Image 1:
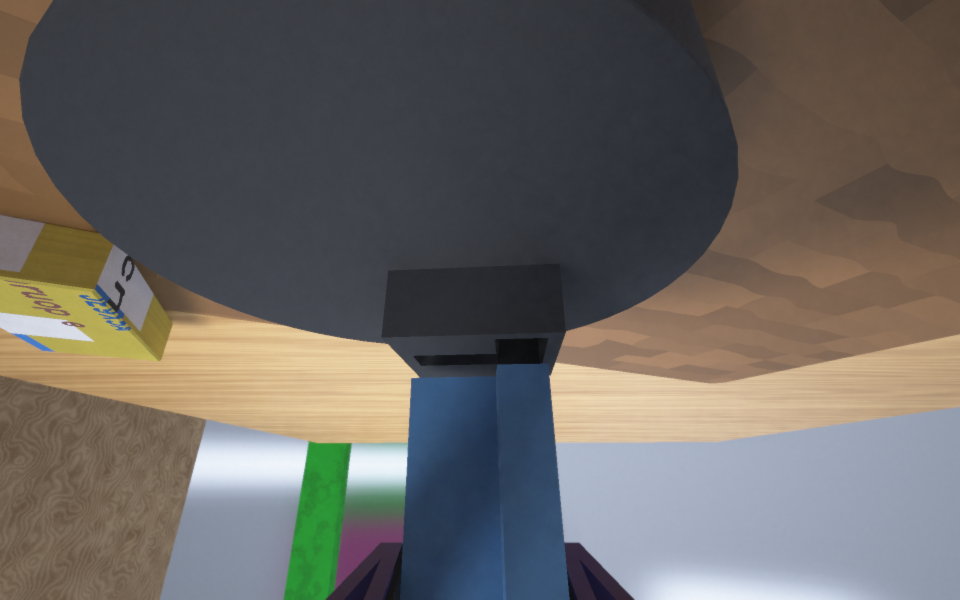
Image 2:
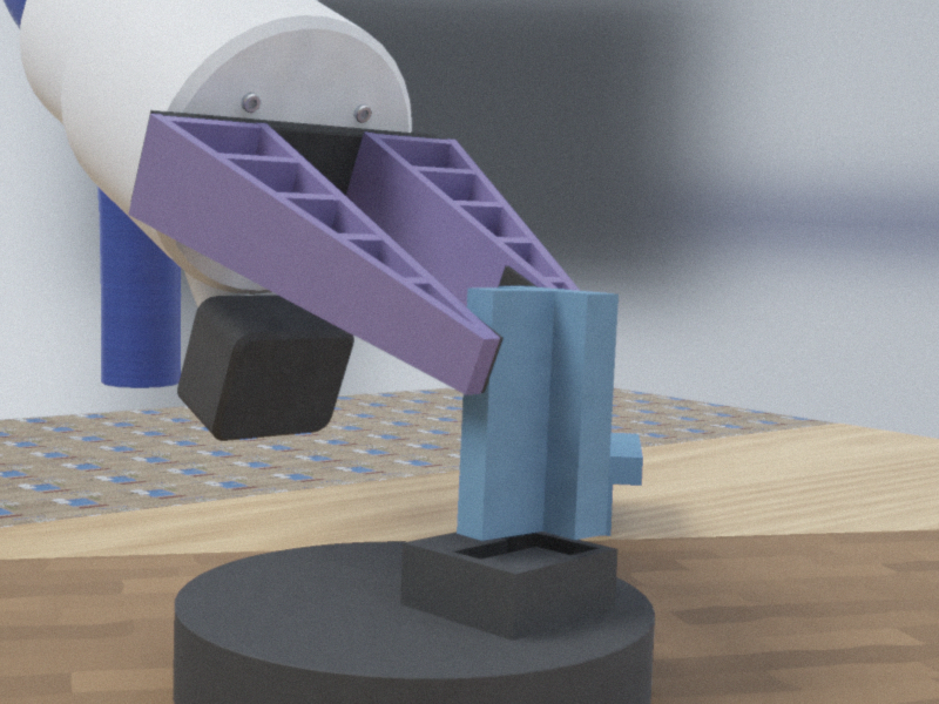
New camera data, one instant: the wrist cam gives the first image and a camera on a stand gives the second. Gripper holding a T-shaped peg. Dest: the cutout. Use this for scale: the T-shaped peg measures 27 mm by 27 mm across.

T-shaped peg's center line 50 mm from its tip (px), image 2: (527, 296)
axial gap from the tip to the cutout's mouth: 4.1 mm
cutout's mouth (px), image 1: (479, 359)
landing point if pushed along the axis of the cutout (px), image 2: (515, 548)
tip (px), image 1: (476, 380)

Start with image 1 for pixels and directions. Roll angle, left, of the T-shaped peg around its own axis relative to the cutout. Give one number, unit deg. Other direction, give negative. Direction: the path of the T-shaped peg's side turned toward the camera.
-5

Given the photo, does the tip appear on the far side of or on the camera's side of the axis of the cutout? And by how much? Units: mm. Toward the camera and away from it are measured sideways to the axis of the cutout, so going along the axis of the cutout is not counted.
far side, 2.4 mm
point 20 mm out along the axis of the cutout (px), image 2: (514, 454)
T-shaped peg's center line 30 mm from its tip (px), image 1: (478, 541)
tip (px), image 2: (516, 529)
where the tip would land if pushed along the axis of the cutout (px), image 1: (476, 362)
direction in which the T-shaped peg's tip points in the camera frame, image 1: [-0.02, -0.91, 0.40]
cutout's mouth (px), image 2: (510, 545)

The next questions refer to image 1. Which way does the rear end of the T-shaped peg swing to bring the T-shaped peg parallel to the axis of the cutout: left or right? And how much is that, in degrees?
left, 1°
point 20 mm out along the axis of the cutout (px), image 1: (479, 459)

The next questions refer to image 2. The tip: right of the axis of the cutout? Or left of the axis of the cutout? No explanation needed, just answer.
right

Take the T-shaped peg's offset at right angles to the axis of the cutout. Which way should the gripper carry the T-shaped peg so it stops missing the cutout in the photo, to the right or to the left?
It should carry it to the left.
